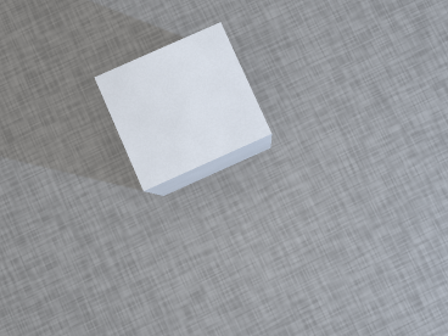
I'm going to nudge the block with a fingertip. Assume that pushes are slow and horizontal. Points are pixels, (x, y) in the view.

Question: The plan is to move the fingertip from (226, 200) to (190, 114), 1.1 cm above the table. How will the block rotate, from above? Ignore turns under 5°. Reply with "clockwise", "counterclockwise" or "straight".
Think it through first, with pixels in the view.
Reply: In the view, it goes mostly up.
The center of mass is at (190, 115). Projected to the push's height, it's at (193, 119).
The push's line passes through the center of mass.
Pushing up, through the center of mass, slides it with almost no turn.
Answer: straight
